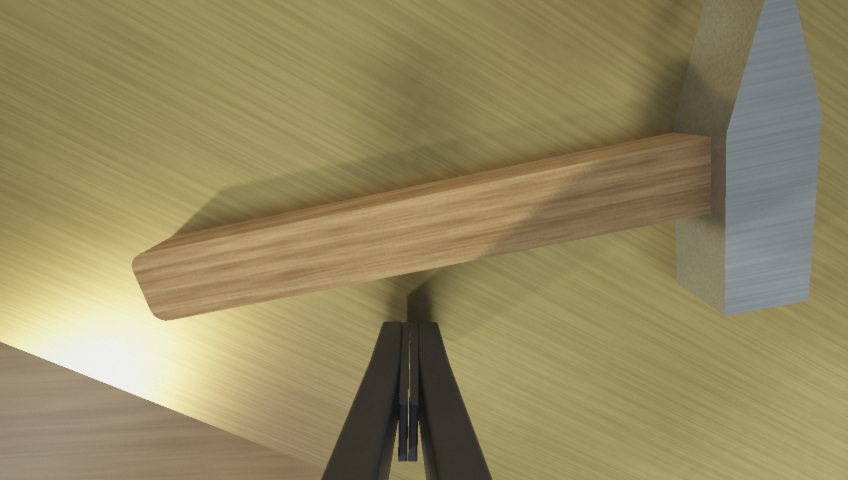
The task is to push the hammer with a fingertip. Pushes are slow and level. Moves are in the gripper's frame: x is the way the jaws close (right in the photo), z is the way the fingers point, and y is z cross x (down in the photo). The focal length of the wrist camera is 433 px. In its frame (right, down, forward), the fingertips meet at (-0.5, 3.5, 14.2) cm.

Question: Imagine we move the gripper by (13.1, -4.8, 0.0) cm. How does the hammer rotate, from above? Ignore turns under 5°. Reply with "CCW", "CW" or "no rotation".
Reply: CCW

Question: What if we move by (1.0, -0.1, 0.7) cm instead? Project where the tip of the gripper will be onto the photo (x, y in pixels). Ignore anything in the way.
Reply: (439, 332)

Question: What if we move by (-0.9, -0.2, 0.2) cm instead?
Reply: (382, 338)
